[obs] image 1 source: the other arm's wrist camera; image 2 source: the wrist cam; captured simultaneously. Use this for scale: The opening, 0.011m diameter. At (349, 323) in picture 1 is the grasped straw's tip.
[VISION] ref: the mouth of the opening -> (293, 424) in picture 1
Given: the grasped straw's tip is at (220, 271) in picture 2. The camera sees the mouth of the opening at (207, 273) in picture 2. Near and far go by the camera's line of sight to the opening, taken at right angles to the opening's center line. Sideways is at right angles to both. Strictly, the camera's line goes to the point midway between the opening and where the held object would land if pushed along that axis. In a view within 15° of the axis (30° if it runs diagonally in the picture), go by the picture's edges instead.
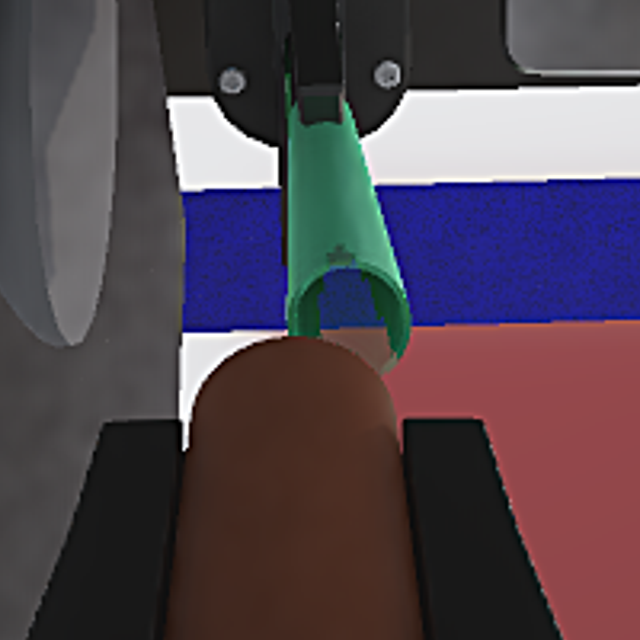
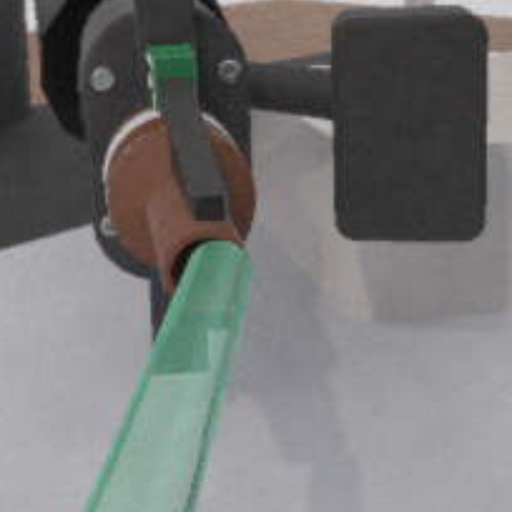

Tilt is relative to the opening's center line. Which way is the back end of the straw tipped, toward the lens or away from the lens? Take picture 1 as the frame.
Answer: Away from the lens
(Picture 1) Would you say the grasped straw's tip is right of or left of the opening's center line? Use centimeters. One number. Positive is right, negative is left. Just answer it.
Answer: 0.4
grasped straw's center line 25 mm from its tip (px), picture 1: (337, 238)
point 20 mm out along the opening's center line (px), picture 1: (292, 266)
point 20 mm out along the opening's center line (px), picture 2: (226, 327)
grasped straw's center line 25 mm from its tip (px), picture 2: (194, 350)
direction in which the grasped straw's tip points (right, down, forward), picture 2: [0.24, -0.22, 0.95]
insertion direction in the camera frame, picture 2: [-0.02, -0.21, 0.98]
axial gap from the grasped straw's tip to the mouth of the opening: 1.1 cm
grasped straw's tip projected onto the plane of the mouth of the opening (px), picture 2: (210, 246)
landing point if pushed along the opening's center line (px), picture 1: (356, 414)
